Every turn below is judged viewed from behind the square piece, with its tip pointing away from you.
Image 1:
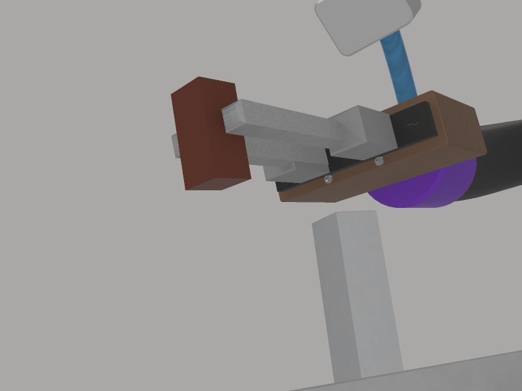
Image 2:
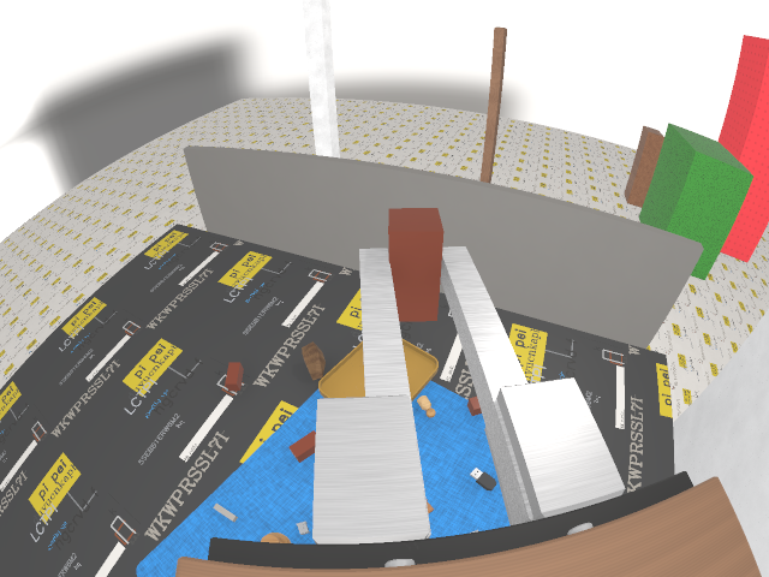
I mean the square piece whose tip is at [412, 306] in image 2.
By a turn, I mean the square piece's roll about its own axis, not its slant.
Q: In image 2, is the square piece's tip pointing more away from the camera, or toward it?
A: Away
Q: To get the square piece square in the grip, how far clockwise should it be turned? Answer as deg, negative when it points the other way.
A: -5
